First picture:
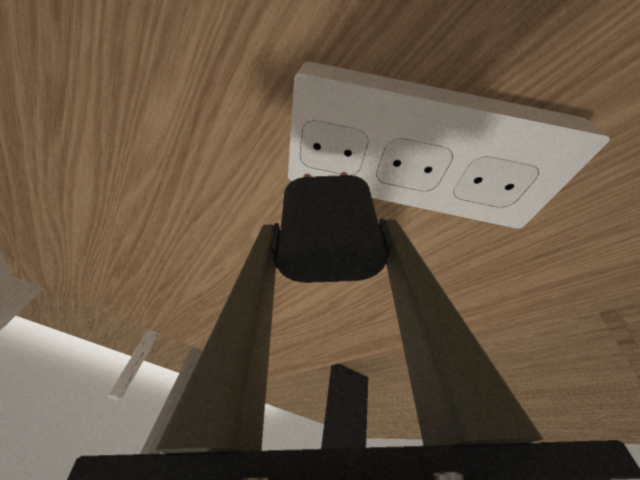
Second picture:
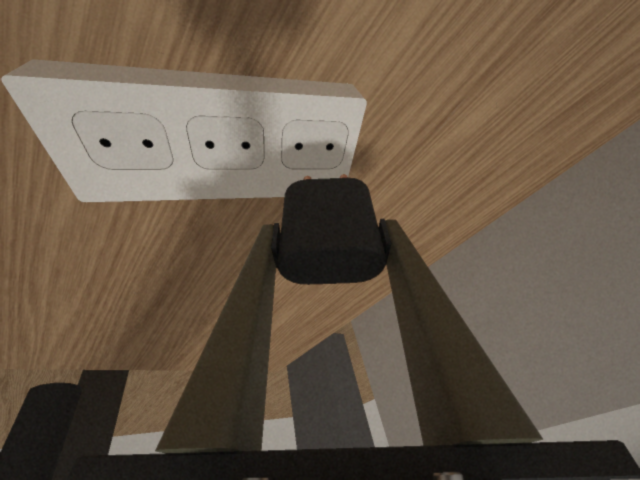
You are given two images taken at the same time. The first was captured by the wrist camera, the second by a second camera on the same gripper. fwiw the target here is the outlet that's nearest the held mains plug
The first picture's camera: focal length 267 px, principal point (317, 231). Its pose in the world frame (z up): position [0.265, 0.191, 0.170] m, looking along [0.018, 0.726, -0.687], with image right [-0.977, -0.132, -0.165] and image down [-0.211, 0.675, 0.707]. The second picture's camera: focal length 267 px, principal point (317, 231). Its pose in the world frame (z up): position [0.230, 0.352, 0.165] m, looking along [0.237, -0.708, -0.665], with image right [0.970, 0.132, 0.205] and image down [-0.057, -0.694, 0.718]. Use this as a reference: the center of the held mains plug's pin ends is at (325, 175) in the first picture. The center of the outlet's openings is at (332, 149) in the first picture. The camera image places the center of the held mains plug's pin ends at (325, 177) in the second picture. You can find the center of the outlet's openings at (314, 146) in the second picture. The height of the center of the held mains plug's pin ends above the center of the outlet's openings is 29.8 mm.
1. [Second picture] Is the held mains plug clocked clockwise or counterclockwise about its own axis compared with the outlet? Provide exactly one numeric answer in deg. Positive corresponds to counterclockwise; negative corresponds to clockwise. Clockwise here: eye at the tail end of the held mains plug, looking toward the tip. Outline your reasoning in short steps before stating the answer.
Across its tip, its midline runs from (303, 178) to (347, 176)
Matched to the outlet, that would run from (303, 175) to (347, 180)
So it's rolled about 10° counterclockwise
Final answer: 10
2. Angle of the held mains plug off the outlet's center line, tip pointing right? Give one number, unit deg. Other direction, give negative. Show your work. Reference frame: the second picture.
Tip at (325, 177)
50 mm back along its center line: (330, 251)
If it were straight, that would be at (353, 250)
The difference has a component of 21.4 px left
At about 2.5 px/mm, that's 21.4 / 2.5 = 8.6 mm
Its tail end leans asin(8.6 / 50) = 10° that way, so its tip points right
Final answer: 10
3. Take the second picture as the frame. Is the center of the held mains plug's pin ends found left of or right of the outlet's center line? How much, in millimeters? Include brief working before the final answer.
Tip at (325, 177), outlet at (314, 146)
Gap along the axis ≈ 29.8 mm
Pushed straight in, it lands at (314, 148)
Its miss has a component of 0.9 px left
Scale that way ≈ 1.68 px/mm
Offset = 0.9 / 1.68 = 0.5 mm
Final answer: Left, 0.5 mm
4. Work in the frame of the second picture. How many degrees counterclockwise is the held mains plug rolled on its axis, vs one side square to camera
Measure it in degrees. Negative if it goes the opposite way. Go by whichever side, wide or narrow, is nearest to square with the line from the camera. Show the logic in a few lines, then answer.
Across its tip, its midline runs from (303, 178) to (347, 176)
Square to the camera, that would run from (303, 179) to (347, 176)
So it's rolled about 2° clockwise
Final answer: -2
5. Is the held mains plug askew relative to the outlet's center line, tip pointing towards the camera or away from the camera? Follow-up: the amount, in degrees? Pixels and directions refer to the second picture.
Away, 4 deg
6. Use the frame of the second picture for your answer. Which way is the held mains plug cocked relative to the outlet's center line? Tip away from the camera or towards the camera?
Away
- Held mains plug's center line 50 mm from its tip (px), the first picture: (330, 249)
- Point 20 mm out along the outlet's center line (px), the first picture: (327, 167)
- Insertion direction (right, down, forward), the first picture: [0.17, -0.71, 0.69]
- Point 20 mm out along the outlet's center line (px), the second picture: (321, 165)
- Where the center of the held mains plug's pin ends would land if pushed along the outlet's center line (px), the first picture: (332, 147)
